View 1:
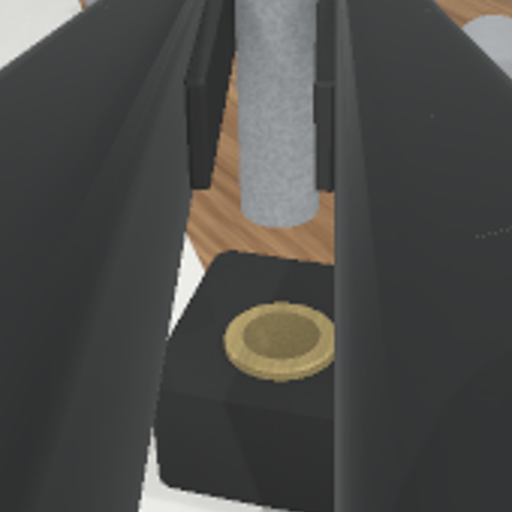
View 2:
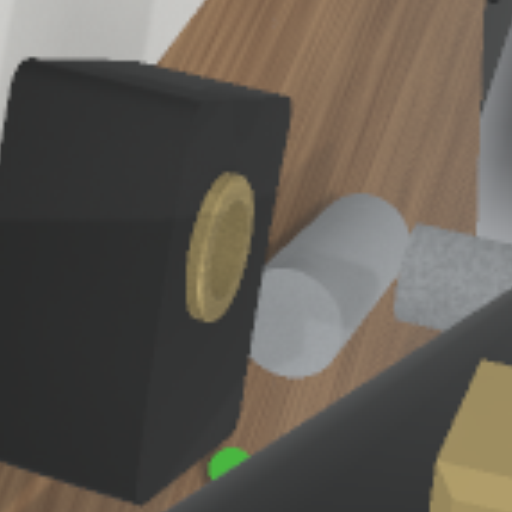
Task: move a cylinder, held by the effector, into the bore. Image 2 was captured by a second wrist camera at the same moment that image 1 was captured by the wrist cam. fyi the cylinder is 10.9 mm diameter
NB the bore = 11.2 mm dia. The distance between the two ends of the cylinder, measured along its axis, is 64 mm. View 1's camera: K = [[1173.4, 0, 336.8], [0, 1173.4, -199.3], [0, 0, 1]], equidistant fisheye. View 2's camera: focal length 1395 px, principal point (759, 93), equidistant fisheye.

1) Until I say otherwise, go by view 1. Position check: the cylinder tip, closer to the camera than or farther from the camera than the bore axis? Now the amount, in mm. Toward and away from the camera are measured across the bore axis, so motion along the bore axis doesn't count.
farther, 5.5 mm

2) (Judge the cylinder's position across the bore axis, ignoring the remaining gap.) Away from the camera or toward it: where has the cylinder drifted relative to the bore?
Away from it

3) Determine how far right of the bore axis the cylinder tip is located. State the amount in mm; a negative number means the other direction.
+0.1

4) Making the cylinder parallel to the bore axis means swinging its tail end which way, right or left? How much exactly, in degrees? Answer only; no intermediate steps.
0 degrees

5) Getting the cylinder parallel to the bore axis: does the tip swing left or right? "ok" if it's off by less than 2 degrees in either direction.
ok
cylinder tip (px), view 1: (279, 206)
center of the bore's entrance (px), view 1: (281, 334)
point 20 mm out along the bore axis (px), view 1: (279, 222)
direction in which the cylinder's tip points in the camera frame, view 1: [-0.01, 0.97, 0.23]
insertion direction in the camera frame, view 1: [-0.01, 0.97, 0.23]
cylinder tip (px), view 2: (408, 271)
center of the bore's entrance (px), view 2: (228, 250)
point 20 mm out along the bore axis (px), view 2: (403, 292)
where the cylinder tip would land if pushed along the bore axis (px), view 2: (245, 232)
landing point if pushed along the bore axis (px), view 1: (281, 312)

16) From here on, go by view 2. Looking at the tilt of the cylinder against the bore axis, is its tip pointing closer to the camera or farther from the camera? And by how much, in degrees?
0 degrees
